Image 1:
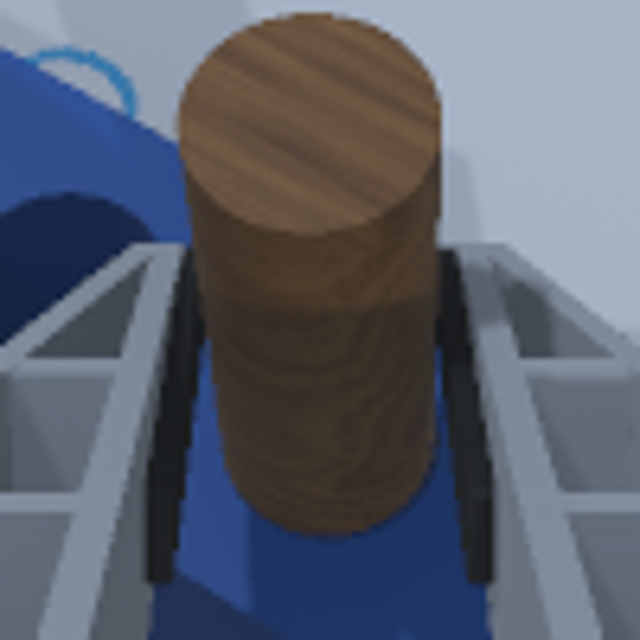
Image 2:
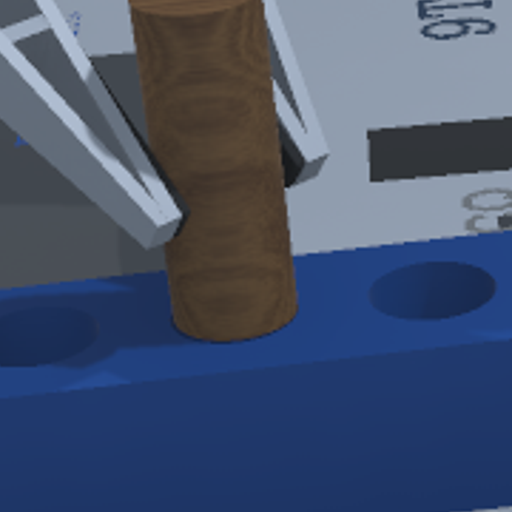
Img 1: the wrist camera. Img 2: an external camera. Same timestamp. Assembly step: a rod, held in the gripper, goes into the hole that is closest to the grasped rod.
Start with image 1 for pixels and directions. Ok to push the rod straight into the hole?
Yes. It's lined up and straight, so push it straight in.
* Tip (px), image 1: (327, 437)
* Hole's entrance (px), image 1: (331, 438)
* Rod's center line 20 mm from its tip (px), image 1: (319, 295)
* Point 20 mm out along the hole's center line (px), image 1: (324, 297)
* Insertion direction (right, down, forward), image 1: [0.03, 0.56, 0.83]
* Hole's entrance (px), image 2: (234, 313)
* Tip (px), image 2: (235, 311)
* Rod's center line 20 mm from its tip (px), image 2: (215, 156)
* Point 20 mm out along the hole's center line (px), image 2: (214, 158)
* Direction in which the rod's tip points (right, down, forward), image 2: [0.09, 0.83, 0.54]
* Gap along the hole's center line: 0.2 mm
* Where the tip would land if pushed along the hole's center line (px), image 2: (235, 312)
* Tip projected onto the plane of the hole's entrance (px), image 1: (327, 438)
